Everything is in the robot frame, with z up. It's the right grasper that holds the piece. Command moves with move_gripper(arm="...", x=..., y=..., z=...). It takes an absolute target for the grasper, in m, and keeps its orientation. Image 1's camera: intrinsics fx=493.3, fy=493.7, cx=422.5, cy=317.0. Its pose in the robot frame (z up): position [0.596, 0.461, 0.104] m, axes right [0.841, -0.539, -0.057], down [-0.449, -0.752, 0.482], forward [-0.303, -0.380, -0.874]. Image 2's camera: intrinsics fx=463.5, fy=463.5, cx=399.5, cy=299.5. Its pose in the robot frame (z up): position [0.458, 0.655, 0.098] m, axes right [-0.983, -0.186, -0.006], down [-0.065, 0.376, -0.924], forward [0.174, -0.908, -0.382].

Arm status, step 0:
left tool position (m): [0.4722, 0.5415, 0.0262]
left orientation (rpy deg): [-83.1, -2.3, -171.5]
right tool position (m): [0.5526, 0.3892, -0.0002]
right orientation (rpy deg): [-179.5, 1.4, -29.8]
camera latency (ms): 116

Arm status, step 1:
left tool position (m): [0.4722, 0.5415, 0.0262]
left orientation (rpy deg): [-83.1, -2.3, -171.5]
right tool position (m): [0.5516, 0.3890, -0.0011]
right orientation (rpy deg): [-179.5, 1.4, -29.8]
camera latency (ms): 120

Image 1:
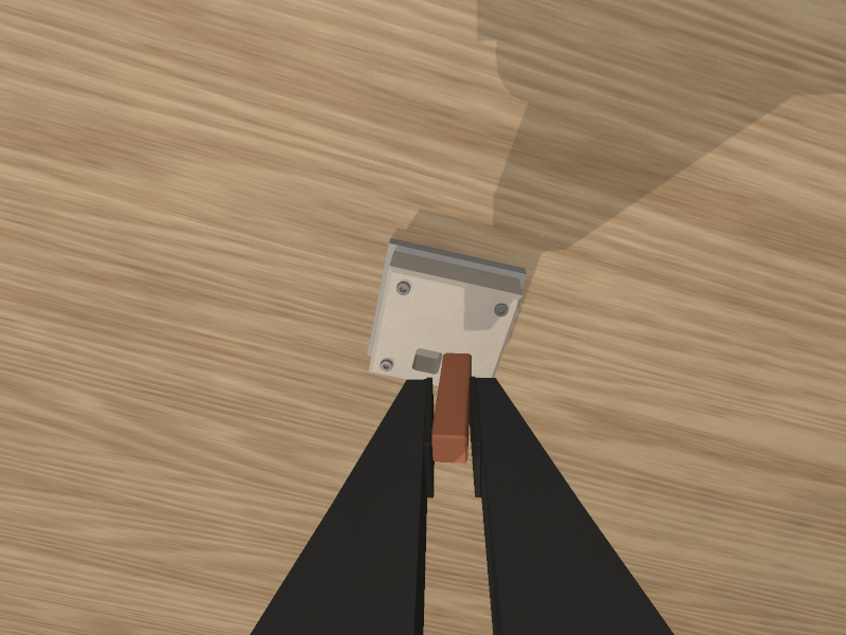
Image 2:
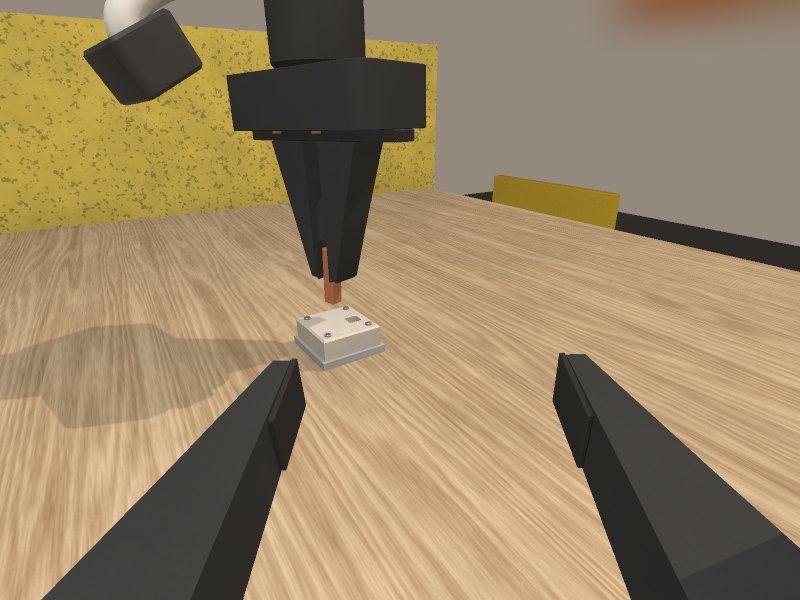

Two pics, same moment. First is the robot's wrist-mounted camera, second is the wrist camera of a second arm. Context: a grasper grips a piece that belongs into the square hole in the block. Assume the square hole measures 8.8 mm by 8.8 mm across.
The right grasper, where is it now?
[0.5516, 0.3890, -0.0011]
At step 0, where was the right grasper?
[0.5526, 0.3892, -0.0002]
